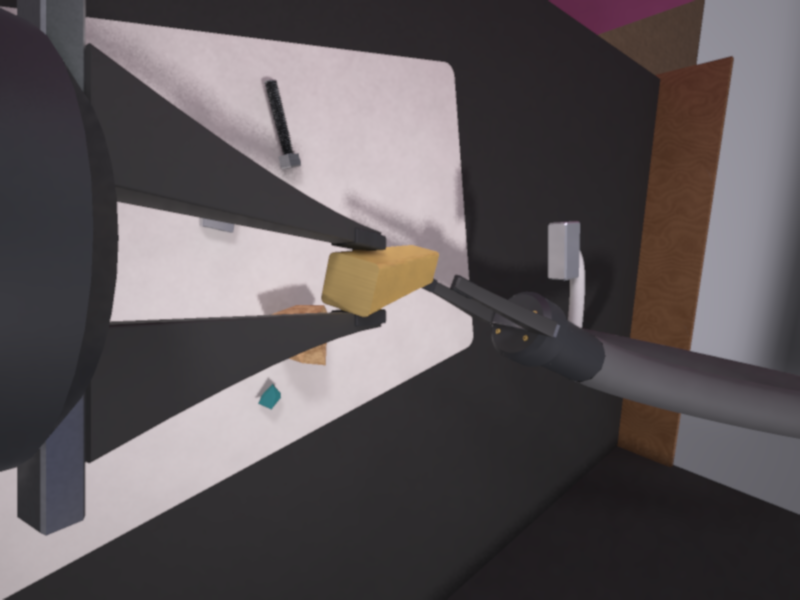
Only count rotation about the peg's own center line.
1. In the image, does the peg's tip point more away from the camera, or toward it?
away
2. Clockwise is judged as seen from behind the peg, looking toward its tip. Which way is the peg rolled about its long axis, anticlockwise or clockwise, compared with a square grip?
clockwise
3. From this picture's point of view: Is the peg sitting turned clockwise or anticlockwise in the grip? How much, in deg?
clockwise, 17°
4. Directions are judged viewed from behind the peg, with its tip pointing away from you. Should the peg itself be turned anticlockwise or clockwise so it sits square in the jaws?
anticlockwise
